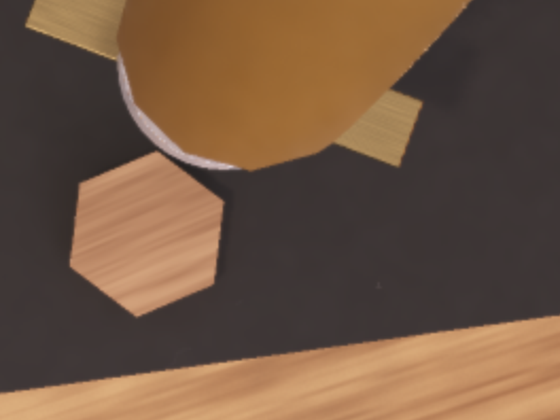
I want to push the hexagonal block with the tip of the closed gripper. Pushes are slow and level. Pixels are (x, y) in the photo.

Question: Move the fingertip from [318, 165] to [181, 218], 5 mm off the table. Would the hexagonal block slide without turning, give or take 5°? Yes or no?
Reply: Yes
